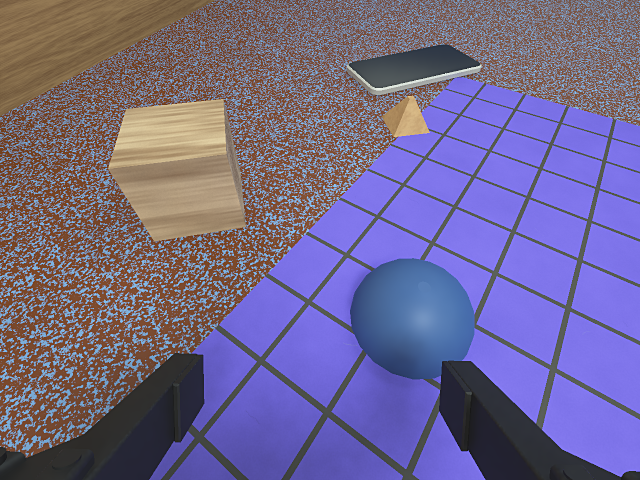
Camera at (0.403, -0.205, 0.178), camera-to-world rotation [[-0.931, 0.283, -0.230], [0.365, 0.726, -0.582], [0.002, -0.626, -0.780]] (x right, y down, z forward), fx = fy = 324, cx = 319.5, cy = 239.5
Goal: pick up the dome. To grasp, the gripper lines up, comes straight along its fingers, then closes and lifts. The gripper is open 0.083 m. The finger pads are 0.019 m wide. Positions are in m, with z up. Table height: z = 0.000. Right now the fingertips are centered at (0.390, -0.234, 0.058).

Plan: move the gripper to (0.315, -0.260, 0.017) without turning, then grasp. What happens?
It's held firmly, and lifts cleanly.

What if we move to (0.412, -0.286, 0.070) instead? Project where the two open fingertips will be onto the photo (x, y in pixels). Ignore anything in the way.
(120, 265) and (327, 270)

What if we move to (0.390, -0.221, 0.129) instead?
(95, 330) and (621, 344)
